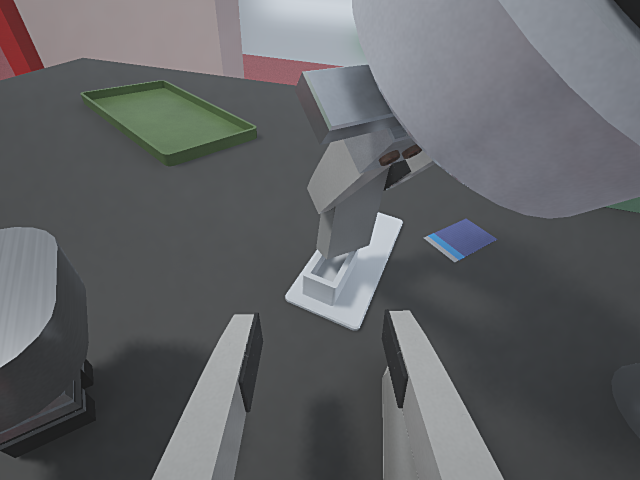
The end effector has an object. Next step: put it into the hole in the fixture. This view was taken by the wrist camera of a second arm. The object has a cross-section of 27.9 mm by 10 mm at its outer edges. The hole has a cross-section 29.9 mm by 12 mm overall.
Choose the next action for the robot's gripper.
Swing the object's back end 6° closer to the camera, pivoting on its lower end. Roll it 33° counterclockwise, as seen from its back end. Move the object 0.0042 m left and 0.0069 m closer to the camera. Then slide it straight in.
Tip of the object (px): (343, 247)
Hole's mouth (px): (333, 258)
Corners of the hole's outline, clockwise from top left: (333, 237), (353, 244), (332, 282), (310, 273)
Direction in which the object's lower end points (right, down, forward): [-0.11, 0.82, 0.57]
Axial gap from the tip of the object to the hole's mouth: 0.0021 m
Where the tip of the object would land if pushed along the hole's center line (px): (342, 250)
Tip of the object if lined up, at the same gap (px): (333, 255)
